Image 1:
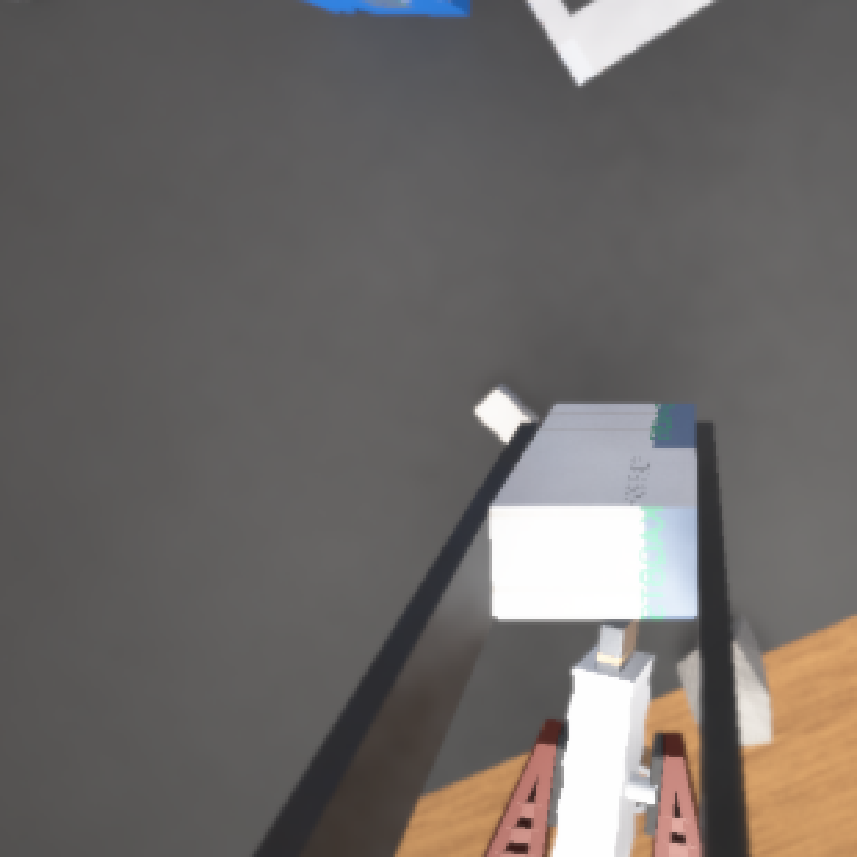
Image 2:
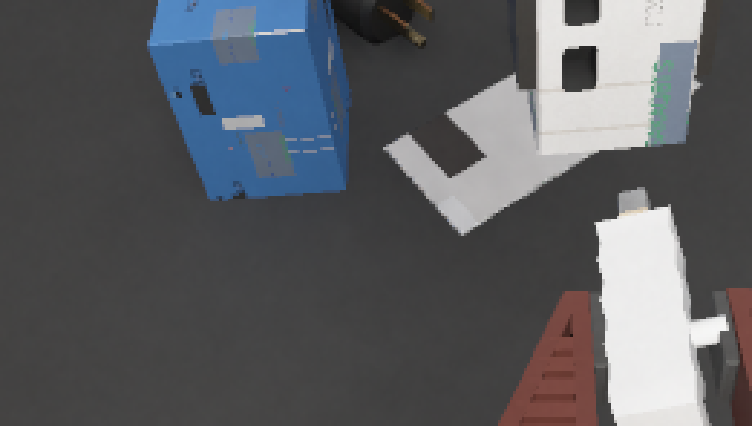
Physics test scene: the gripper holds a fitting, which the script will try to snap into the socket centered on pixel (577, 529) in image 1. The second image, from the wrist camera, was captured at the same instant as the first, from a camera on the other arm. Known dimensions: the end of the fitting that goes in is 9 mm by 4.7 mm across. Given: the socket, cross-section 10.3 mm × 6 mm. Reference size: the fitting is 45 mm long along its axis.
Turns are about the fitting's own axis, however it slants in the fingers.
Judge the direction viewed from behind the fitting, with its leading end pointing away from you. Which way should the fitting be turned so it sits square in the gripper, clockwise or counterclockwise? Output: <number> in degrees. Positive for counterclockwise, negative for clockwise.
-15.7

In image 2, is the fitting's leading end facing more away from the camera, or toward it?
away
